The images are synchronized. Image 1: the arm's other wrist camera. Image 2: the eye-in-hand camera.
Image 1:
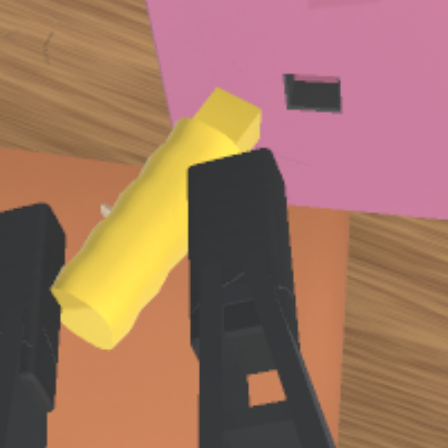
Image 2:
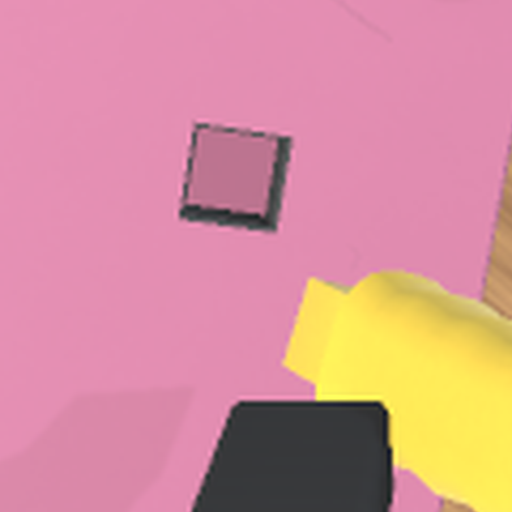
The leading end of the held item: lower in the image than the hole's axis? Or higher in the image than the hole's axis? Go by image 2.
Lower
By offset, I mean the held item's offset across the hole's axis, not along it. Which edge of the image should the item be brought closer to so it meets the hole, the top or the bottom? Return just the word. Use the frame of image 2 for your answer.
top
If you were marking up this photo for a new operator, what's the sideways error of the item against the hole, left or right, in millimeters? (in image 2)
Right, 5 mm
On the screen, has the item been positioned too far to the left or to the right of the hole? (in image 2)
It has been positioned too far to the right.
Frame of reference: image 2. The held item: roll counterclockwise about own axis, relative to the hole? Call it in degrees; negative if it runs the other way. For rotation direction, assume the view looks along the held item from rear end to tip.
-8.7
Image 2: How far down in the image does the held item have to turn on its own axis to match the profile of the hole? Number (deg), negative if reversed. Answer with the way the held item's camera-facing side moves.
8.7
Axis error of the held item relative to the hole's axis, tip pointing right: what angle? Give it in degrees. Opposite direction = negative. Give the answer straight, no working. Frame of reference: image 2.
-21.2
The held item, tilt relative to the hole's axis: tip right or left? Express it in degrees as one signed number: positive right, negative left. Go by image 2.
-21.2
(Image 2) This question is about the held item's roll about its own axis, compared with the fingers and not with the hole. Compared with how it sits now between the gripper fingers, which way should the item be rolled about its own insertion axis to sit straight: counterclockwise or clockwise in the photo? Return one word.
counterclockwise
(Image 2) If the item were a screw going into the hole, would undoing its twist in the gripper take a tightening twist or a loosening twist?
It would take a loosening twist of 21.6 degrees.
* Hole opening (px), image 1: [312, 93]
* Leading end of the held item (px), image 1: [239, 111]
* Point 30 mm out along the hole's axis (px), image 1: [273, 282]
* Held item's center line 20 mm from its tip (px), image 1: [150, 227]
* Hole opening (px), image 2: [236, 178]
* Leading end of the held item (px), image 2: [332, 328]
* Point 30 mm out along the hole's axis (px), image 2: [289, 272]
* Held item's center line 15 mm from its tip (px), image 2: [451, 391]
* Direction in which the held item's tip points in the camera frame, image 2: [-0.57, -0.21, 0.80]
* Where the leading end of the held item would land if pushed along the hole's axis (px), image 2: [311, 292]
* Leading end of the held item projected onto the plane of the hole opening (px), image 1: [254, 50]
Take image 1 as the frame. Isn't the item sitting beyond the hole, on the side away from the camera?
No
